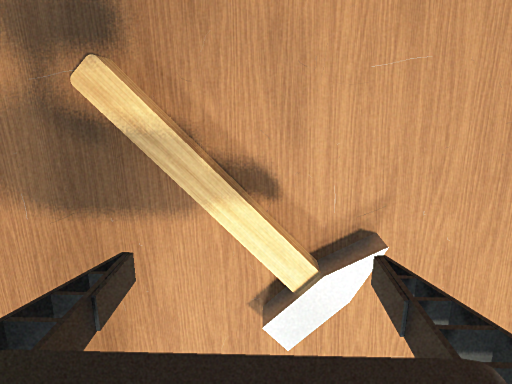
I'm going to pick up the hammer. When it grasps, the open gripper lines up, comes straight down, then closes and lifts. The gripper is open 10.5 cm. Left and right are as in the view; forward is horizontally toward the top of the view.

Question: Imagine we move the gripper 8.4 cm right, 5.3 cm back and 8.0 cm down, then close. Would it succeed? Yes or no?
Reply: No

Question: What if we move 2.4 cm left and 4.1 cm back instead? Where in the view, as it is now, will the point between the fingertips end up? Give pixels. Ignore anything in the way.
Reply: (201, 346)

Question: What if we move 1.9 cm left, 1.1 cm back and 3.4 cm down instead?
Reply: (219, 255)

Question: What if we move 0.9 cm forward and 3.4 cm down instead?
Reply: (254, 223)

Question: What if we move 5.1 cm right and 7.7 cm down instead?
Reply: (335, 212)

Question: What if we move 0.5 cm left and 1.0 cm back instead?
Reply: (241, 288)
